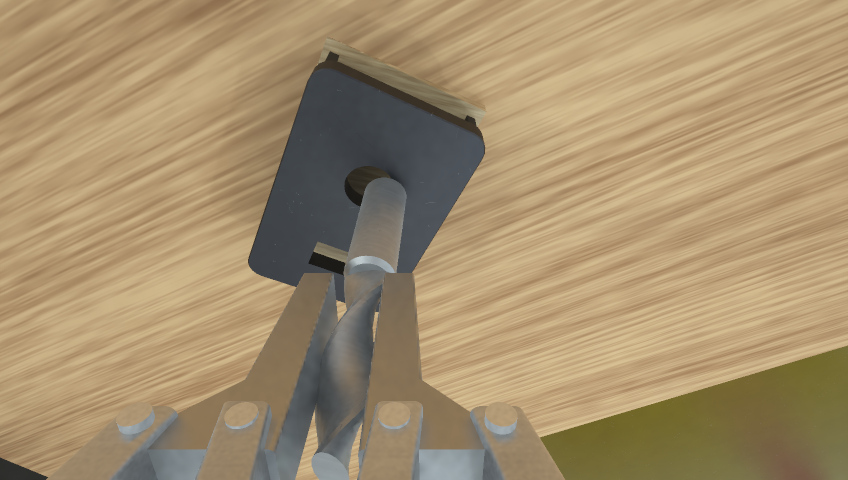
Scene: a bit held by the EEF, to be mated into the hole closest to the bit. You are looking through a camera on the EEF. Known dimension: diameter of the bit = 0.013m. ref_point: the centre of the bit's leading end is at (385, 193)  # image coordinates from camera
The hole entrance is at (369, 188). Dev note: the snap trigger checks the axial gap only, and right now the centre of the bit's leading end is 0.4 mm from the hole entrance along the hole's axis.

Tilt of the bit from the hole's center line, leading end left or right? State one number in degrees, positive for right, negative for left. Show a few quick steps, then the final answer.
Leading end at (385, 193)
50 mm back along its center line: (362, 311)
If it were straight, that would be at (372, 310)
The difference has a component of 9.6 px left
At about 4.39 px/mm, that's 9.6 / 4.39 = 2.2 mm
Its back end leans asin(2.2 / 50) = 3° that way, so its leading end points right
Answer: 3
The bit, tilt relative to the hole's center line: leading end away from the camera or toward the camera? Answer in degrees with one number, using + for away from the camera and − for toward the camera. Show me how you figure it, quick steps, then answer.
If it were straight, the bit would be seen about 33° from end-on
It's seen about 33° from end-on
Its back end leans 33 - 33 = 0°
Answer: 0
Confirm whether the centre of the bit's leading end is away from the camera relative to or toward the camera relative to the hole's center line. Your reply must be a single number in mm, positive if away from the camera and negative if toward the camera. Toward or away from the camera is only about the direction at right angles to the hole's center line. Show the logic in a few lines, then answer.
Leading end at (385, 193), hole at (369, 188)
Gap along the axis ≈ 0.4 mm
Pushed straight in, it lands at (386, 192)
Its miss has a component of 2.2 px away from the camera
Scale that way ≈ 2.74 px/mm
Offset = 2.2 / 2.74 = 0.8 mm
Answer: 0.8
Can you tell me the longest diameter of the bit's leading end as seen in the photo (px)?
33 px
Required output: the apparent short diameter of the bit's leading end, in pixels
28 px
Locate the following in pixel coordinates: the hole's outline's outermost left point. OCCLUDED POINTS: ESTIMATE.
(344, 184)
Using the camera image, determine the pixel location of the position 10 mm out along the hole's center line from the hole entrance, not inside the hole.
(366, 206)
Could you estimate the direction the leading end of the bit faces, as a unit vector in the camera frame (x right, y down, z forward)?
[0.05, -0.62, 0.79]
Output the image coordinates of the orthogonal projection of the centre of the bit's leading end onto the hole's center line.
(369, 188)
